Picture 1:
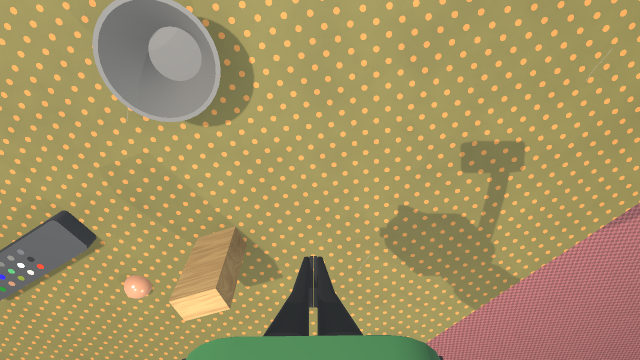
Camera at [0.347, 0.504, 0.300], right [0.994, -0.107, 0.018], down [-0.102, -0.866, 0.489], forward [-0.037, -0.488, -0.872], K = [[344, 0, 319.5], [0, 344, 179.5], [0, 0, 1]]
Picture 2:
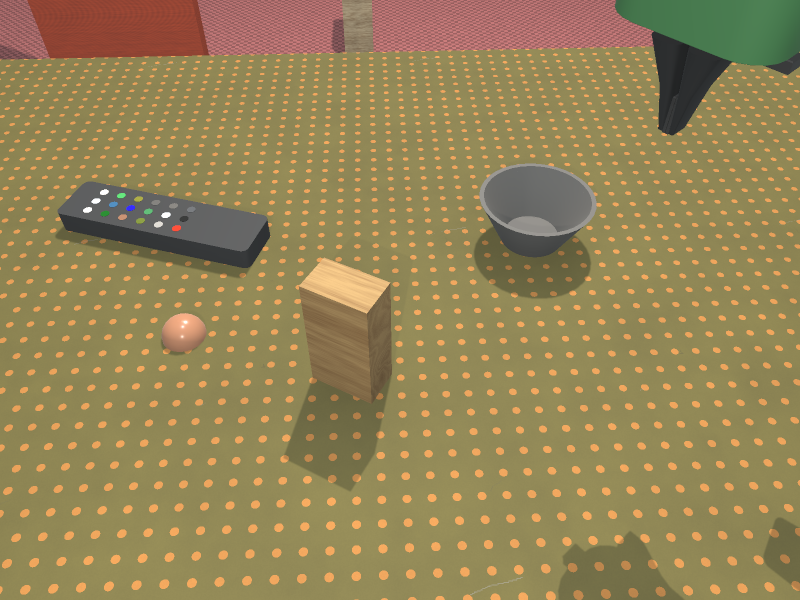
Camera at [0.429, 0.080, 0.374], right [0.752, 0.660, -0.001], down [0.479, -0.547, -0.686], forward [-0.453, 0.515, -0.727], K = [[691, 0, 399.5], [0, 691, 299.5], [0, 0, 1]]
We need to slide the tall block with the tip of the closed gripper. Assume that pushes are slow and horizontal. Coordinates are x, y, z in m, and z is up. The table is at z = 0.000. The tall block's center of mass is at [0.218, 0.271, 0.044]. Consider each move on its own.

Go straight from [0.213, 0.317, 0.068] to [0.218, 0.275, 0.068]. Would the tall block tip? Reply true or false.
true

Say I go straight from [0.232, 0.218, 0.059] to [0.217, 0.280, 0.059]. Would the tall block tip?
Yes
